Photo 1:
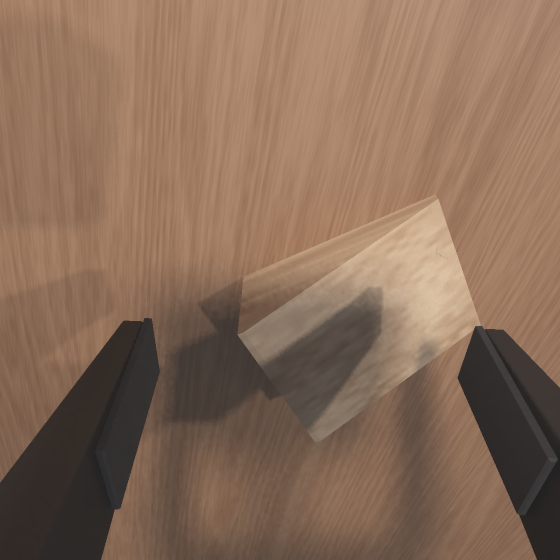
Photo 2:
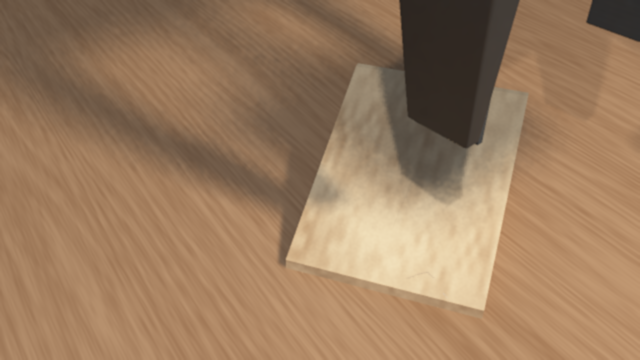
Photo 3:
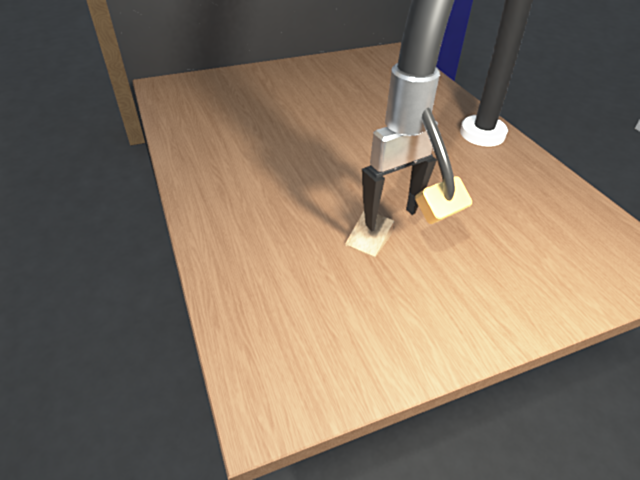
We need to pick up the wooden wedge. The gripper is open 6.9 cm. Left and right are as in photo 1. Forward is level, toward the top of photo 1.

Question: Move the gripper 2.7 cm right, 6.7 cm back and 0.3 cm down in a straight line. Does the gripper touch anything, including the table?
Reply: No
